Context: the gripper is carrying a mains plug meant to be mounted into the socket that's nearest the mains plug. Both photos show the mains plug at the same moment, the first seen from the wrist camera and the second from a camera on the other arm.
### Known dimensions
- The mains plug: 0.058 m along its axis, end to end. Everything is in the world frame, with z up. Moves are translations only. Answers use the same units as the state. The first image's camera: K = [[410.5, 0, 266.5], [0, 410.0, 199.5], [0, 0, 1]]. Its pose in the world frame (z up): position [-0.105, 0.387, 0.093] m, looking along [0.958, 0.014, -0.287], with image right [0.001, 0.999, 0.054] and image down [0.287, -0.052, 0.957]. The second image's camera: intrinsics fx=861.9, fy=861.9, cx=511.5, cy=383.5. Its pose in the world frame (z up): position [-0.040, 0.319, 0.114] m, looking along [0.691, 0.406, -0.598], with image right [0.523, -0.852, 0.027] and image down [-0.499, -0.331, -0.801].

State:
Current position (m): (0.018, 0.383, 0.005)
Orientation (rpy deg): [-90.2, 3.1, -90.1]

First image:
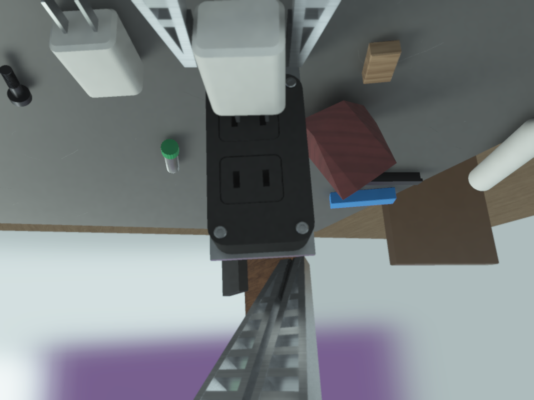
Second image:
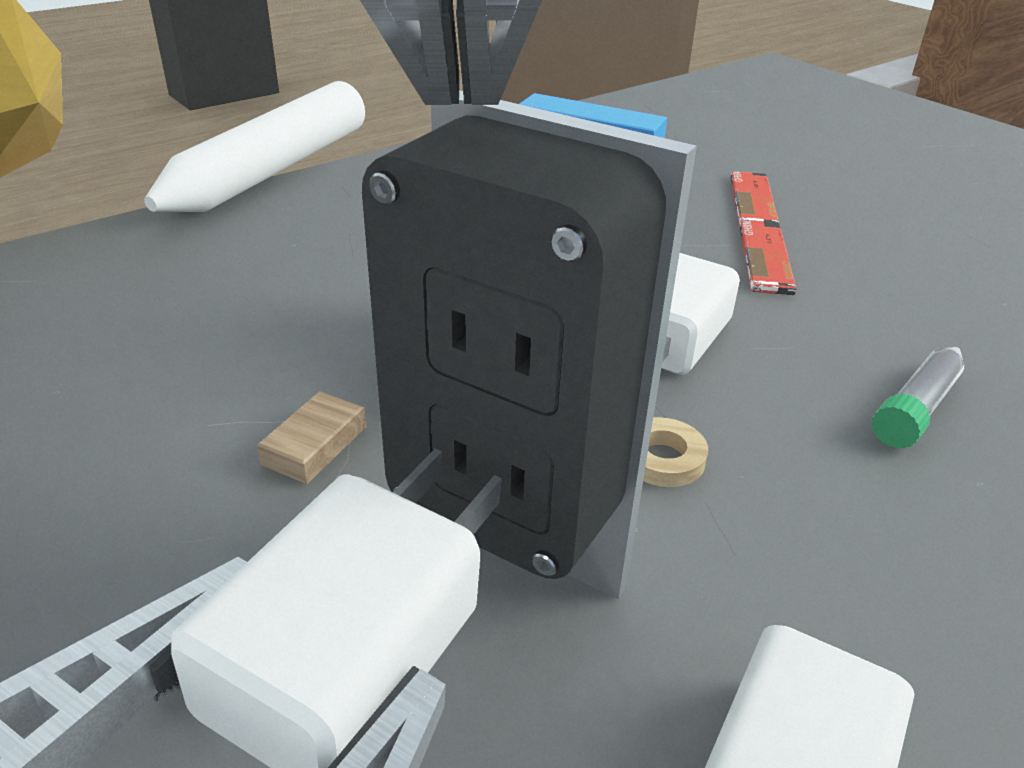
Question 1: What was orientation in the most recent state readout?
[-90.2, 3.1, -90.1]
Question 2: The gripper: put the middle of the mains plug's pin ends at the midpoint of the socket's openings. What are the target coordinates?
(0.022, 0.381, 0.004)
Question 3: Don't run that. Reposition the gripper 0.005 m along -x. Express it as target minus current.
(-0.005, 0.000, 0.000)
